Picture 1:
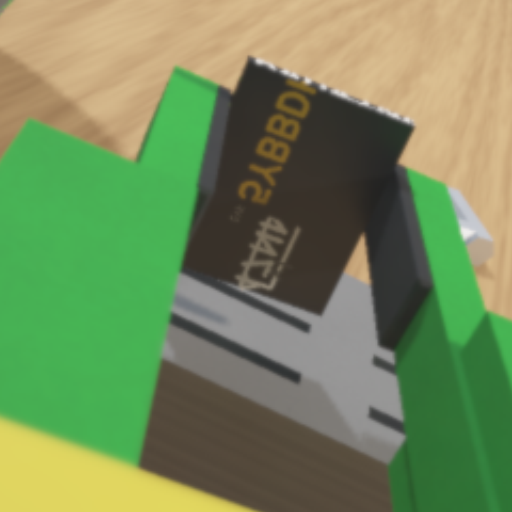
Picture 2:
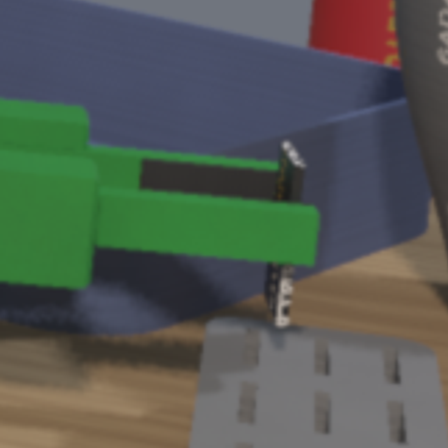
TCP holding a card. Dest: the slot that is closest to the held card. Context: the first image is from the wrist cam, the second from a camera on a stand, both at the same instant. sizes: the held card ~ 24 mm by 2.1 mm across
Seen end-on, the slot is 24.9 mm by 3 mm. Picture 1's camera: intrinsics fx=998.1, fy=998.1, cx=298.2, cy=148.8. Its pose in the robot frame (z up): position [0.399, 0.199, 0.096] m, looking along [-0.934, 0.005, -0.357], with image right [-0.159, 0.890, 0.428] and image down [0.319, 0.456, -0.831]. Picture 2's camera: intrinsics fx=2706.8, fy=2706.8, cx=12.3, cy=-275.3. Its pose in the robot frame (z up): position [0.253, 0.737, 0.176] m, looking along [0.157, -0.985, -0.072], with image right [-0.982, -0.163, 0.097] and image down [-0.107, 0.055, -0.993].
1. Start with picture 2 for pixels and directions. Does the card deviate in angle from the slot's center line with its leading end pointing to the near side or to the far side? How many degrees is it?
3° to the near side

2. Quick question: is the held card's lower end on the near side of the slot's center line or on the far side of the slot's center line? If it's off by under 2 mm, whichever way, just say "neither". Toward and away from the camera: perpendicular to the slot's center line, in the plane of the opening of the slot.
neither

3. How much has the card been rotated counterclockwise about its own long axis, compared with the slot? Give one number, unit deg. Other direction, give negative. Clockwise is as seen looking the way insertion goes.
7

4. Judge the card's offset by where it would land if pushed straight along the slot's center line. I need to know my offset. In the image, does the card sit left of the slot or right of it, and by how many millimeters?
Right of it, 3.8 mm

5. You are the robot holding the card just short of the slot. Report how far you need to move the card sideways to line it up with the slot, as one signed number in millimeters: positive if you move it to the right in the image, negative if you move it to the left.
-3.8 mm
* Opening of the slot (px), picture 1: [222, 342]
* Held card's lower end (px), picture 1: [243, 286]
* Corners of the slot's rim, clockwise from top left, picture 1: [145, 299], [301, 373], [299, 385], [139, 309]
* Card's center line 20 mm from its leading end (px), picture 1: [297, 167]
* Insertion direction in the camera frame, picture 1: [-0.43, 0.83, 0.36]
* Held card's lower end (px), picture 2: [274, 311]
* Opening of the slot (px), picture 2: [252, 347]
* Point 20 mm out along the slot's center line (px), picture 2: [262, 249]
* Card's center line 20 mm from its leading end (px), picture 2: [286, 212]
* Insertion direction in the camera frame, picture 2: [-0.10, 0.99, 0.07]
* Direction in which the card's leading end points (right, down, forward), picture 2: [-0.11, 0.99, 0.03]
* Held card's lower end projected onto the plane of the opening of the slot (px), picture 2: [271, 348]
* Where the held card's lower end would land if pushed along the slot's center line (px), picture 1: [222, 326]

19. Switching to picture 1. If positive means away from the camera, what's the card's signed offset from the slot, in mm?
+3.7 mm
